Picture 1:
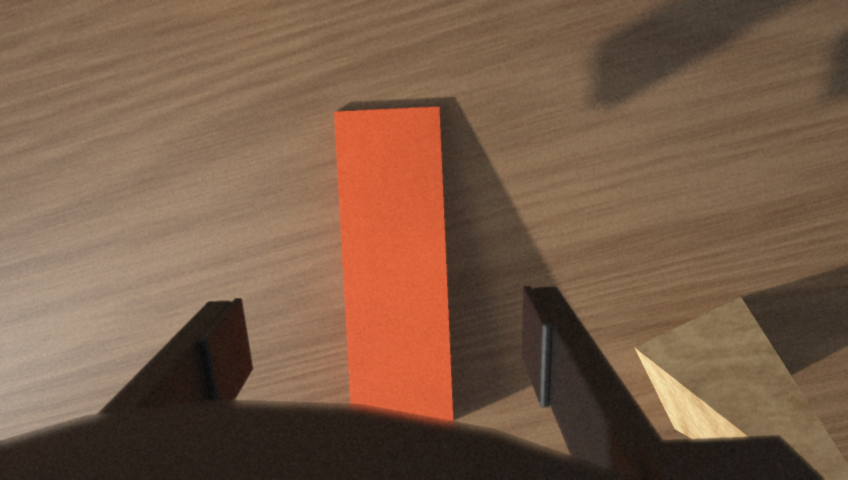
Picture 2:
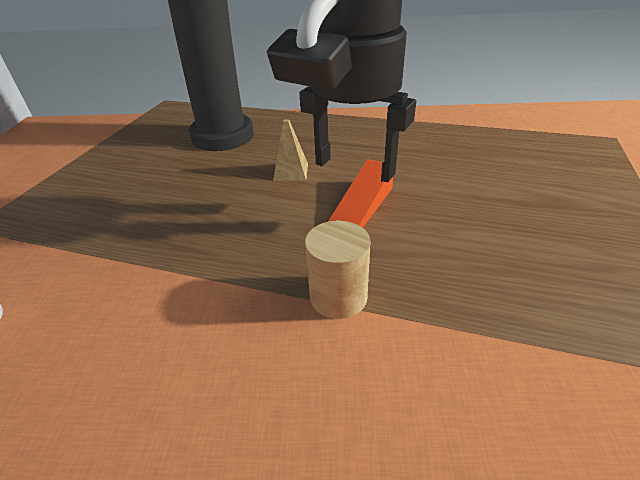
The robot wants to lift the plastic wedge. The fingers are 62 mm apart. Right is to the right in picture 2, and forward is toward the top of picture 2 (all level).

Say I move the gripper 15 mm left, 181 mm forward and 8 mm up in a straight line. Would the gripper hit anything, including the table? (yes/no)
no
